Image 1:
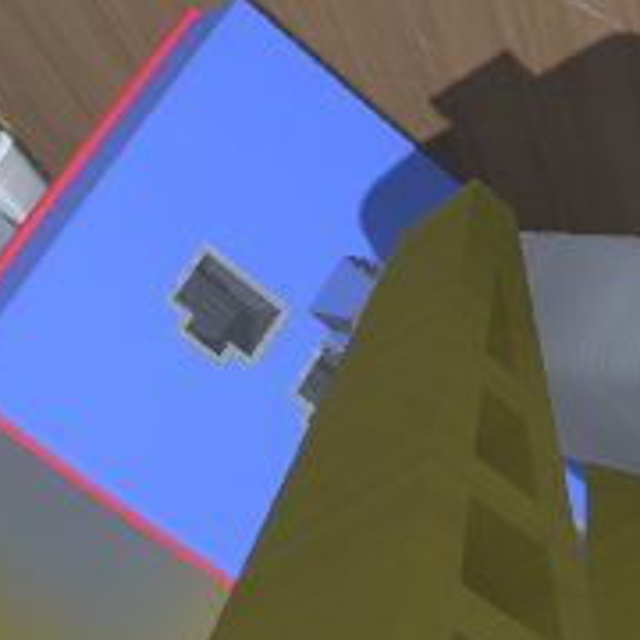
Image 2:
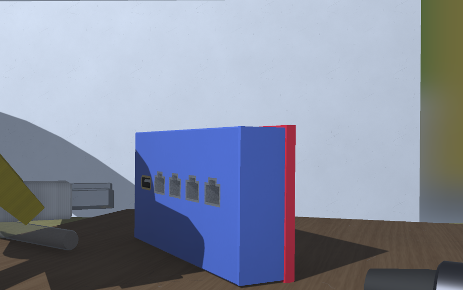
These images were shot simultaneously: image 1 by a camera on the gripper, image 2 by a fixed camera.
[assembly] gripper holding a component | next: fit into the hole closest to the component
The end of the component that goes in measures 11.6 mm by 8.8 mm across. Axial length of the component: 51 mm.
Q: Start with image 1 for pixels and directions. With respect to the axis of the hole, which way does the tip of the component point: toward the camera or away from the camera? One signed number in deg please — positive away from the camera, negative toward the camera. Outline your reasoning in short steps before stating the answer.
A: If it were straight, the component would be seen about 24° from end-on
It's seen about 29° from end-on
Its tail end leans 29 - 24 = 5° away from the camera, so its tip points toward the camera
So: -5
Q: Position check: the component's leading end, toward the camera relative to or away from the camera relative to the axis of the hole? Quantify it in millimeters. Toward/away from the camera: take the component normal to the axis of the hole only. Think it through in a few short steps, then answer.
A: Image 1: tip at (366, 317), hole at (228, 305)
Image 2: tip at (111, 197), hole at (212, 194)
Let g be the gap along the axis, d the offset away from image 1's camera, and s the offset downward in image 1
s ≈ 0.1 mm
In image 1 it looks 13.5 mm out along the axis: 0.32 g + 0.95 d = 13.5
In image 2 it looks 37.6 mm out along the axis: 0.89 g + 0.4 d + 0.2 s = 37.6
Solving: g = 42.2 mm, d = 0.0 mm
So: 0.0 mm
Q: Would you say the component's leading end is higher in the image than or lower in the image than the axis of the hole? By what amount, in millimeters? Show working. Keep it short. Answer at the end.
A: Tip at (366, 317), hole at (228, 305)
Gap along the axis ≈ 42.1 mm
Pushed straight in, it lands at (226, 306)
Its miss has a component of 1.0 px down in the image
Scale that way ≈ 8.09 px/mm
Offset = 1.0 / 8.09 = 0.1 mm
So: Lower, 0.1 mm
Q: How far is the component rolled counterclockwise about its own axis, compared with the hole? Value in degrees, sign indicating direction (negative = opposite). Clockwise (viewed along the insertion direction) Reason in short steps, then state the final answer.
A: Across its tip, its midline runs from (342, 354) to (389, 281)
Matched to the hole, that would run from (342, 354) to (389, 281)
So it's rolled about 0°
So: 0
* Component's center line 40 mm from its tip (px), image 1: (624, 358)
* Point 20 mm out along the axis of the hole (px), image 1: (286, 310)
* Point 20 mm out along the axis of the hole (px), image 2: (166, 196)
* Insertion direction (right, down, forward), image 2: [0.88, 0.01, 0.48]
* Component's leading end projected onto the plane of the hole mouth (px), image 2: (212, 193)
